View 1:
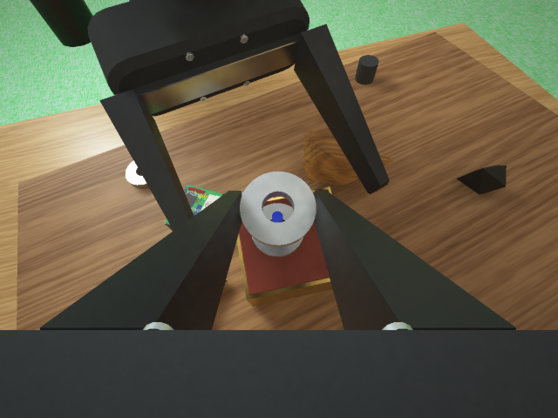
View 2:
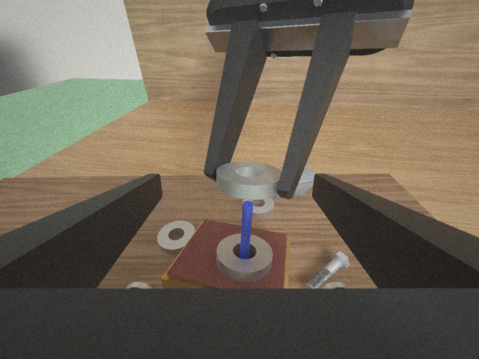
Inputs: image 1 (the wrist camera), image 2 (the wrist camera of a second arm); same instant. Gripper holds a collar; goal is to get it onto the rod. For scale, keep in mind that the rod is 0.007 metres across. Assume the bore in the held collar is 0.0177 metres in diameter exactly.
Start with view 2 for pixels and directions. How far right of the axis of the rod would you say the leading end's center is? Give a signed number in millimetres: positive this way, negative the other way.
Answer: -0.3

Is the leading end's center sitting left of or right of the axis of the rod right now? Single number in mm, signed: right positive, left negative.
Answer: -0.3
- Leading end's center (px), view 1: [277, 211]
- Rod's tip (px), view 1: [277, 216]
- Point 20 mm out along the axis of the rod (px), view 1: [277, 207]
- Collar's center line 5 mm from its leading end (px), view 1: [278, 208]
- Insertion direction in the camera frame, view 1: [0.00, 0.28, 0.96]
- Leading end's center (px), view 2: [248, 184]
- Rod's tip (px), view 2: [248, 203]
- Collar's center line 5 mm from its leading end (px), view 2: [249, 177]
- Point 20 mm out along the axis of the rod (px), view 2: [250, 175]
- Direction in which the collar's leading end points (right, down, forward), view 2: [-0.04, 0.91, 0.41]
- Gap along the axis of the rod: 13.4 mm
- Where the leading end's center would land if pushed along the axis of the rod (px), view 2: [247, 203]
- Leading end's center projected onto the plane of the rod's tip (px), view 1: [277, 216]
